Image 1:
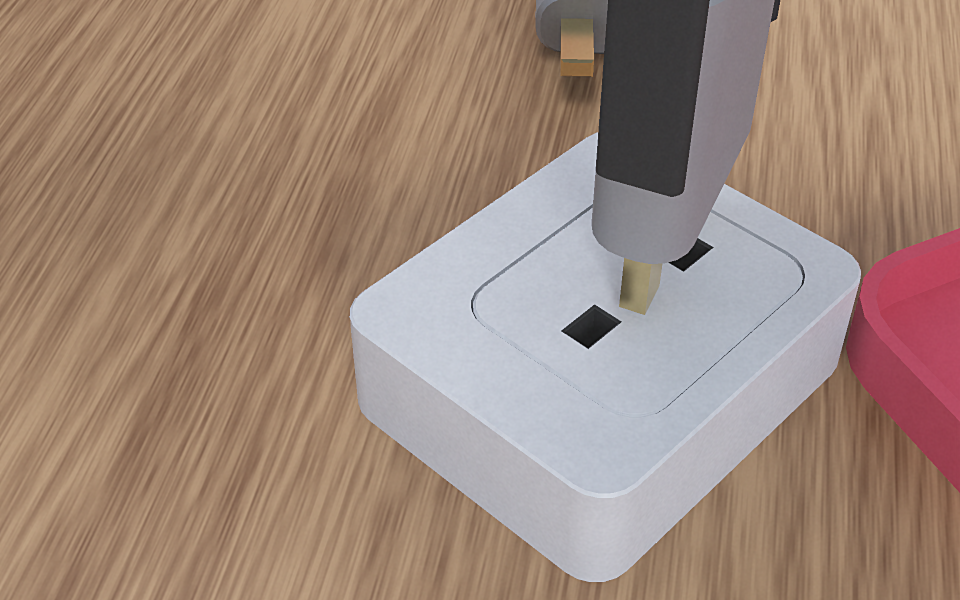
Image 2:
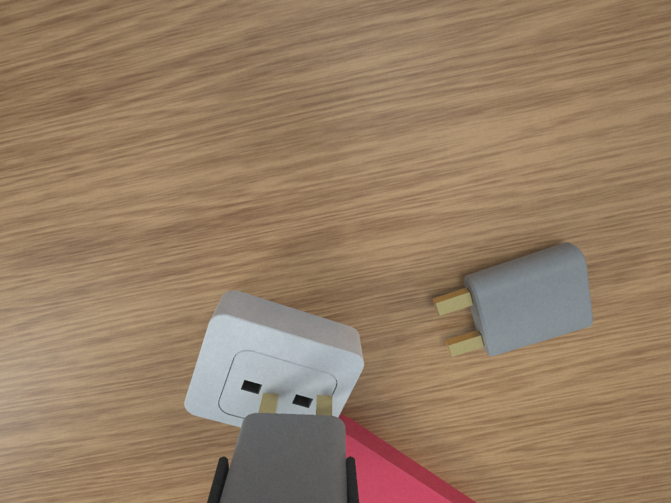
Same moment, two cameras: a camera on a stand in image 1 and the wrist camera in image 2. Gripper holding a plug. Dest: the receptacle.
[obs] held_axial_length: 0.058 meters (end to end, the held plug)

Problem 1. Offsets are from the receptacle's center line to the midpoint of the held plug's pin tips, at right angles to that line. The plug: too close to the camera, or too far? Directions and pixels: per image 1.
Too far

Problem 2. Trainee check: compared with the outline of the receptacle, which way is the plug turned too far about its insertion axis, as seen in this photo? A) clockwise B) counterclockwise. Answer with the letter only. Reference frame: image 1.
B

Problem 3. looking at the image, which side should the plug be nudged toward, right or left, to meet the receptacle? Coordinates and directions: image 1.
left

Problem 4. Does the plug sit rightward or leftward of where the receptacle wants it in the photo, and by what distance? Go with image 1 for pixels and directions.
Rightward, 2.9 mm

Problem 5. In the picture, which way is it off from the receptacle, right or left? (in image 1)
right

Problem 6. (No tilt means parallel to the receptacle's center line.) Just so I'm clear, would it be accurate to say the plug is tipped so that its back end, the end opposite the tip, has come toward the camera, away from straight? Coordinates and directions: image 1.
Yes

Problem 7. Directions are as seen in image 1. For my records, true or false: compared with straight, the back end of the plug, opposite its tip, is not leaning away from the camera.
True

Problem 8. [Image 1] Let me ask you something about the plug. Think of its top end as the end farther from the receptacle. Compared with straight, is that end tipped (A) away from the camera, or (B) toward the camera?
B
